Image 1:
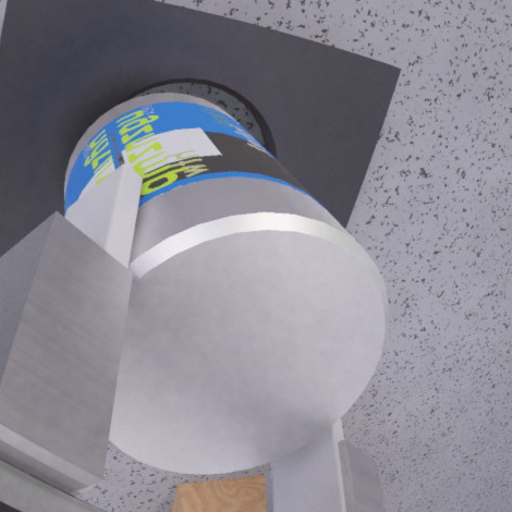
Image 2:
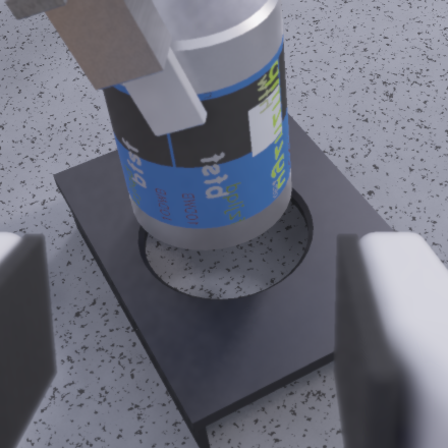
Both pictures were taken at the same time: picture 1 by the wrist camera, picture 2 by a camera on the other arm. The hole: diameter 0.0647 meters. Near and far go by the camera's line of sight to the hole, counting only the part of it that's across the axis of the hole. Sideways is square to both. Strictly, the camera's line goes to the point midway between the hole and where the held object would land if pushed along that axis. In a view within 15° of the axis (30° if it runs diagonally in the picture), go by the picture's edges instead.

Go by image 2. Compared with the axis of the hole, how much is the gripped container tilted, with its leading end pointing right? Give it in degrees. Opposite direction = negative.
0
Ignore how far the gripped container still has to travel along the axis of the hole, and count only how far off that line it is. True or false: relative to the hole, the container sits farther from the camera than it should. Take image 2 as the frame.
True
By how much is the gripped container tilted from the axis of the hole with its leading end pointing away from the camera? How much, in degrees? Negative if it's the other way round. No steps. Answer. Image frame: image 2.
-2
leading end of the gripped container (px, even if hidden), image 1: (162, 187)
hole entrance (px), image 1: (182, 177)
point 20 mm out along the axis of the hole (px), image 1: (196, 202)
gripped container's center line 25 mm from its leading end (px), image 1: (177, 220)
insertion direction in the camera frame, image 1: [-0.19, -0.45, 0.87]
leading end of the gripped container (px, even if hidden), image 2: (212, 194)
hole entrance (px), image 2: (225, 229)
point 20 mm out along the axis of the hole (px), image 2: (220, 194)
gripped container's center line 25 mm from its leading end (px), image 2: (204, 145)
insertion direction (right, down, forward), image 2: [0.05, 0.65, 0.76]
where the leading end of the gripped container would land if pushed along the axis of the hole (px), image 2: (215, 215)
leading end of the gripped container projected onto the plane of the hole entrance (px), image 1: (156, 173)
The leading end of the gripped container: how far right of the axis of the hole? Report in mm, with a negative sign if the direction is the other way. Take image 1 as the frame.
-7.0
